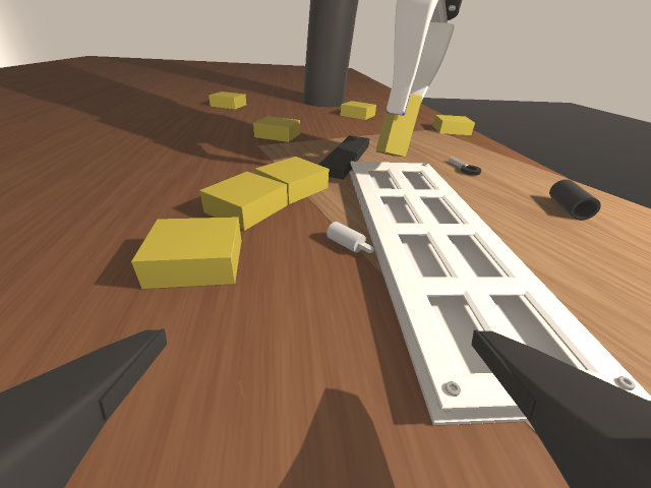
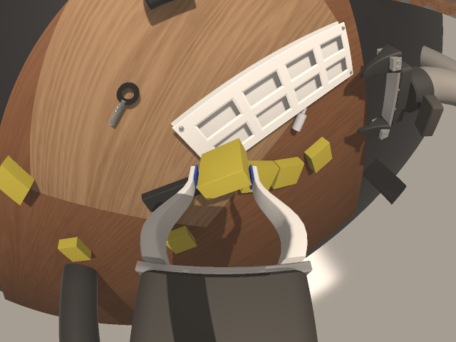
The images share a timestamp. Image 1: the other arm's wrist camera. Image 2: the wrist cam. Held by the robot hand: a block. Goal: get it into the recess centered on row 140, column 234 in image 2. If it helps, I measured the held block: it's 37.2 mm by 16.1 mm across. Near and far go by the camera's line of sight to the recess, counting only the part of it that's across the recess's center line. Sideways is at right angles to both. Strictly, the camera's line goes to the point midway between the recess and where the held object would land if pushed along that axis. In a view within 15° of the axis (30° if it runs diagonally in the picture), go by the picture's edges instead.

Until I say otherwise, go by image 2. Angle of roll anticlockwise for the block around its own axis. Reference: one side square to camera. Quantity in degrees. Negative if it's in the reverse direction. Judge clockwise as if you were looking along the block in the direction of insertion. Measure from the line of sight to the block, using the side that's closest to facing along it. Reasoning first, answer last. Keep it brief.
Across its leading end, its midline runs from (206, 160) to (242, 145)
Square to the camera, that would run from (203, 153) to (244, 153)
So it's rolled about 27° anticlockwise
Answer: 27
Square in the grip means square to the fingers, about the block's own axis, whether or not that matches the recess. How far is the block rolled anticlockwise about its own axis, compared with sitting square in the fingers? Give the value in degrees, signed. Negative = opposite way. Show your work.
Across its leading end, its midline runs from (206, 160) to (242, 145)
Square in the fingers, that would run from (203, 153) to (244, 153)
So it's rolled about 27° anticlockwise
Answer: 27
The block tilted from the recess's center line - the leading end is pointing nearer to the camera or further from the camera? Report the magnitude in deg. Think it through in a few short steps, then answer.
Leading end at (223, 153)
30 mm back along its center line: (223, 175)
If it were straight, that would be at (237, 173)
The difference has a component of 4.9 px nearer to the camera
At about 0.9 px/mm, that's 4.9 / 0.9 = 5.4 mm
Its tail end leans asin(5.4 / 30) = 10° that way, so its leading end points further from the camera
Answer: 10 degrees further
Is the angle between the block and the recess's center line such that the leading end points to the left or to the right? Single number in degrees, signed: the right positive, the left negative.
17
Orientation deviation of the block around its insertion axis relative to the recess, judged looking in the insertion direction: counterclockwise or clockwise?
clockwise
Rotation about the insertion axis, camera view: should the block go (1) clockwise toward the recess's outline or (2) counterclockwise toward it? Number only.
2
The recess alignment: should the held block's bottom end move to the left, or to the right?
Right
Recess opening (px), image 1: (382, 177)
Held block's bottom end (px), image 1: (389, 154)
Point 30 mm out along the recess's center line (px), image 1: (388, 139)
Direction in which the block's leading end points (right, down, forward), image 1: [-0.22, 0.94, 0.28]
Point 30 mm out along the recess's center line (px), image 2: (248, 157)
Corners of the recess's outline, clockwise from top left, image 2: (214, 146), (246, 123), (253, 135), (223, 157)
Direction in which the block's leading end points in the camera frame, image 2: [0.00, -0.65, 0.76]
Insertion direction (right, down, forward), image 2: [-0.35, -0.62, 0.71]
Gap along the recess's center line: 14.1 mm
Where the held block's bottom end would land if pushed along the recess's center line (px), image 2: (218, 145)
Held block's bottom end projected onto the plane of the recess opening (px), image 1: (386, 170)
